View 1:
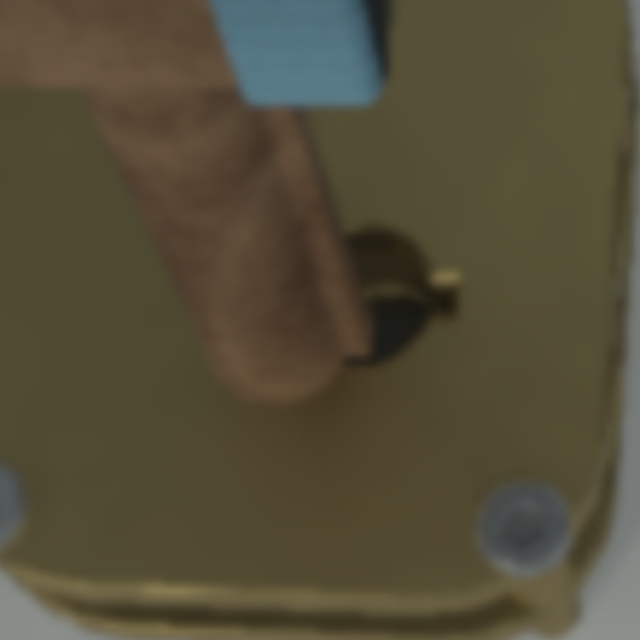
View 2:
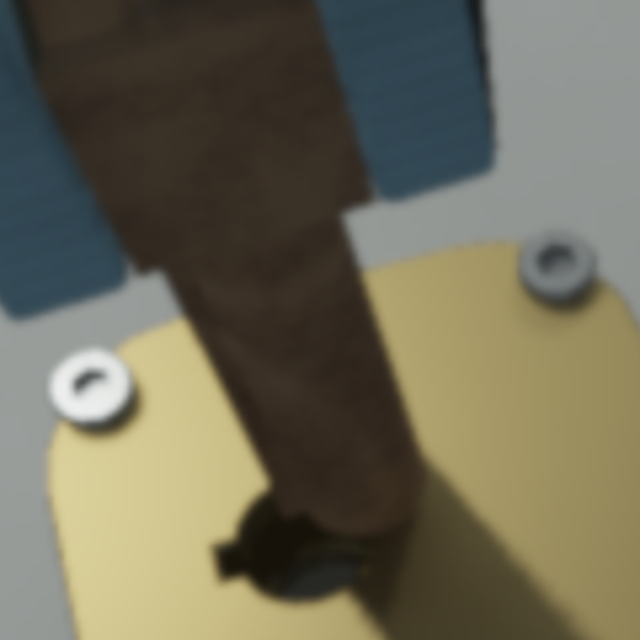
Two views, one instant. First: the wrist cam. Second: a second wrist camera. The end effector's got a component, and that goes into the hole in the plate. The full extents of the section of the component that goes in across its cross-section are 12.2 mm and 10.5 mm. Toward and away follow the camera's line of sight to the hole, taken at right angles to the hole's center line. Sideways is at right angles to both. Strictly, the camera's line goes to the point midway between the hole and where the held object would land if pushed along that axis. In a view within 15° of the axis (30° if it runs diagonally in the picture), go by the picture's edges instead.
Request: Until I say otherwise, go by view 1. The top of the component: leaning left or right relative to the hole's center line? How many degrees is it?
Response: 3° right

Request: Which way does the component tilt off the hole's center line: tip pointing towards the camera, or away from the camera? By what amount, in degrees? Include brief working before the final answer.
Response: Tip at (278, 339)
30 mm back along its center line: (208, 165)
If it were straight, that would be at (194, 187)
The difference has a component of 13.2 px away from the camera
At about 14.05 px/mm, that's 13.2 / 14.05 = 0.9 mm
Its top leans asin(0.9 / 30) = 2° that way, so its tip points towards the camera
Answer: 2° towards

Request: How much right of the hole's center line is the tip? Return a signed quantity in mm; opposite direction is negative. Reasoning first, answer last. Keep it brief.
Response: Tip at (278, 339), hole at (360, 294)
Gap along the axis ≈ 0.4 mm
Pushed straight in, it lands at (279, 340)
Its miss has a component of 93.3 px left
Scale that way ≈ 13.36 px/mm
Offset = 93.3 / 13.36 = 7.0 mm
Answer: -7.0
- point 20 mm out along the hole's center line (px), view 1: (316, 195)
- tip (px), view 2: (362, 476)
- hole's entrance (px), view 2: (304, 539)
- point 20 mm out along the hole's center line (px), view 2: (261, 431)
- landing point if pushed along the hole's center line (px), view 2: (363, 478)

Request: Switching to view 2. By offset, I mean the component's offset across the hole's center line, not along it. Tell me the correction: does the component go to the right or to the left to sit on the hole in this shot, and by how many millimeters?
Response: To the left, 6.1 millimeters

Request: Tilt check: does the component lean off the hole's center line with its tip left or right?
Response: right
